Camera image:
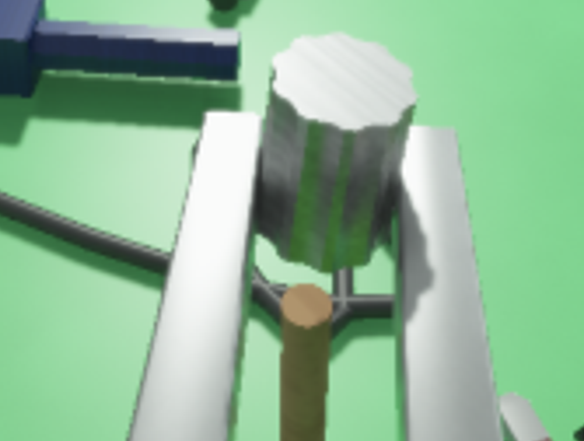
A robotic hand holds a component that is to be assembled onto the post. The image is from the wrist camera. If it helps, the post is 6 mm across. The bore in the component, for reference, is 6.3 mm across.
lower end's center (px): [320, 218]
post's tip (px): [306, 304]
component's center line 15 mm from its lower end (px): [337, 118]
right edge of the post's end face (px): [332, 306]
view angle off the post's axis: 38°
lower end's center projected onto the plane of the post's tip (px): [318, 283]

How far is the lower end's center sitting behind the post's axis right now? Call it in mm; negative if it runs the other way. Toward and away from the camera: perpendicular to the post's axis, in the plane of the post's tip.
+3.0

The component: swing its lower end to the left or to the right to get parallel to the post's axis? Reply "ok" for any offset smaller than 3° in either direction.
right

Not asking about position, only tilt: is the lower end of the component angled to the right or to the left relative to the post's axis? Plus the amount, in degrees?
5° left

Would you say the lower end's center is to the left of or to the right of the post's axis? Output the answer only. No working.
right

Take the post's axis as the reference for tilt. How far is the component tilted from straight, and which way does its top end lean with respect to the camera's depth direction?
3 degrees, top end away from the camera
